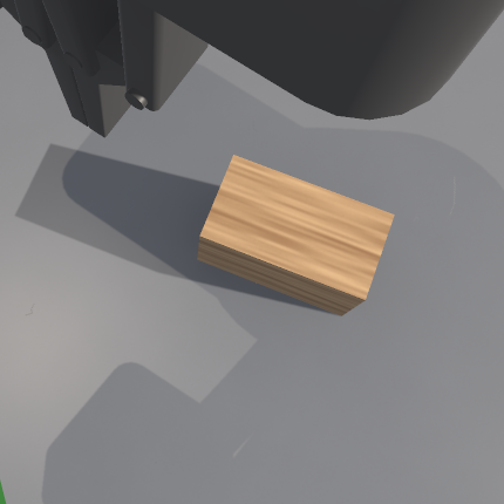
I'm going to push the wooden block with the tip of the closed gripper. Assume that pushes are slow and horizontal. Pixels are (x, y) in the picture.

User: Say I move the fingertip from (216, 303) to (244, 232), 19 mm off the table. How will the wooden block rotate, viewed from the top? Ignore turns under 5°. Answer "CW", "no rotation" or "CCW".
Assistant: CW
